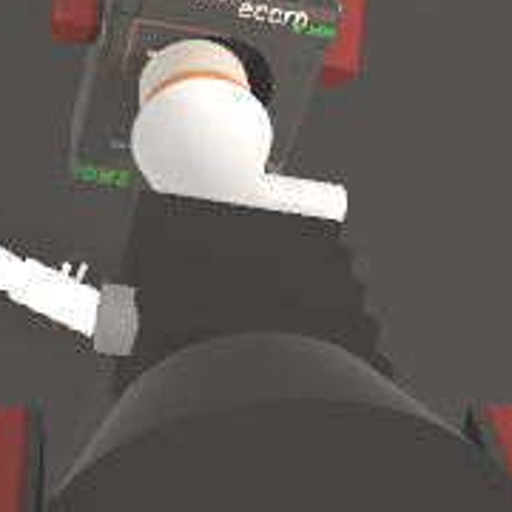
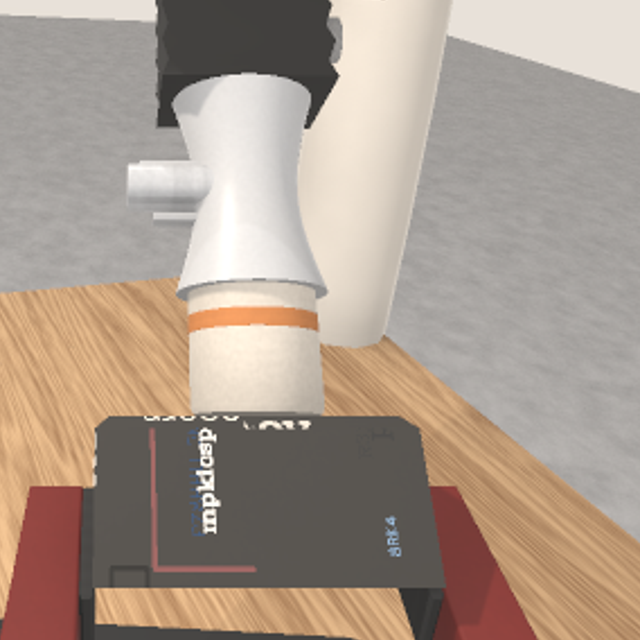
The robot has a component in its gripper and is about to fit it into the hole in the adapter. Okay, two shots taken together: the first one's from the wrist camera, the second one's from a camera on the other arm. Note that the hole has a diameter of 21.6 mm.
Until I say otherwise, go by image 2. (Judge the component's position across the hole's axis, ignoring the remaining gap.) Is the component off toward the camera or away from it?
toward
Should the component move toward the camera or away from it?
away
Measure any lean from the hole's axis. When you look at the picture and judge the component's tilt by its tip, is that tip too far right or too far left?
The tip is too far left.
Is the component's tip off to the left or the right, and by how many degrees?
The left, 2°
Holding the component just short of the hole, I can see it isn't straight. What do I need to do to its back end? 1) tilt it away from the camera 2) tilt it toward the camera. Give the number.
1
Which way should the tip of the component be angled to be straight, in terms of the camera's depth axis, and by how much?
Toward the camera, 6°
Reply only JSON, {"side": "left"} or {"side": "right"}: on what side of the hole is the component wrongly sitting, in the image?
{"side": "right"}
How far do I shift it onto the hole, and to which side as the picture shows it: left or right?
5 mm to the left
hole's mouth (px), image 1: (213, 87)
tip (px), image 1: (192, 85)
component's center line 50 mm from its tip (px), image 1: (225, 279)
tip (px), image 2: (257, 415)
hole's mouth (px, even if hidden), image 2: (225, 435)
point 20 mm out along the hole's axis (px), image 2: (217, 296)
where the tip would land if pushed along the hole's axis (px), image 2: (258, 433)
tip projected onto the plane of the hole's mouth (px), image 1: (191, 76)
